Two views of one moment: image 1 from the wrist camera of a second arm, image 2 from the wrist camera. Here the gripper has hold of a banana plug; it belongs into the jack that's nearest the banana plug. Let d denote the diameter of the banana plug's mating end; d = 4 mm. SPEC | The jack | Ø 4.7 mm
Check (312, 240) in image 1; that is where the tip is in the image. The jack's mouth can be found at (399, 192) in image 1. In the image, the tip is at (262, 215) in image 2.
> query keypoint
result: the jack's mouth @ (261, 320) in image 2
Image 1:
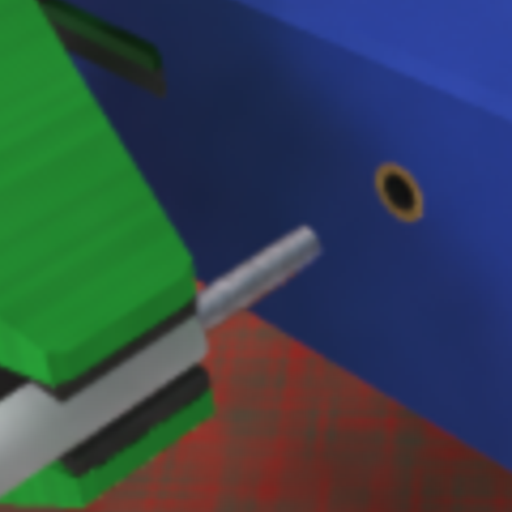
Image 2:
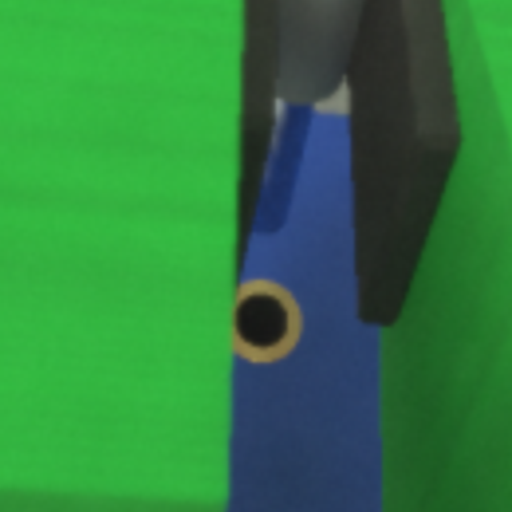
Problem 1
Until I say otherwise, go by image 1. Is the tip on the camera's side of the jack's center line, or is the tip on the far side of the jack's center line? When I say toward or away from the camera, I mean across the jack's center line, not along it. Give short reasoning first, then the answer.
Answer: Image 1: tip at (312, 240), jack at (399, 192)
Image 2: tip at (262, 215), jack at (261, 320)
Let g be the gap along the axis, d the offset away from image 1's camera, and s the offset downward in image 1
s ≈ -0.9 mm
In image 1 it looks 10.1 mm out along the axis: 0.81 g + 0.59 d = 10.1
In image 2 it looks -1.9 mm across the axis (right is positive): 0.84 d + 0.54 s = -1.9
Solving: g = 13.7 mm, d = -1.7 mm
Answer: camera's side
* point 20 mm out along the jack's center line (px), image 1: (266, 282)
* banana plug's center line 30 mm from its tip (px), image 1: (87, 391)
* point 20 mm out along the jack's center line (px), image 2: (297, 173)
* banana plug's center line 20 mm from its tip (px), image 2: (301, 43)
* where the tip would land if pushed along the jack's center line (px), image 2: (240, 312)
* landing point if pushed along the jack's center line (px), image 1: (402, 180)
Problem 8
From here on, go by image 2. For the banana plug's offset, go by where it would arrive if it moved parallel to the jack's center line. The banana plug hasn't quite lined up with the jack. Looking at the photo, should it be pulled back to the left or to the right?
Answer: It should be pulled back to the right.
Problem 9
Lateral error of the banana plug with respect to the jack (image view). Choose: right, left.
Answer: Left
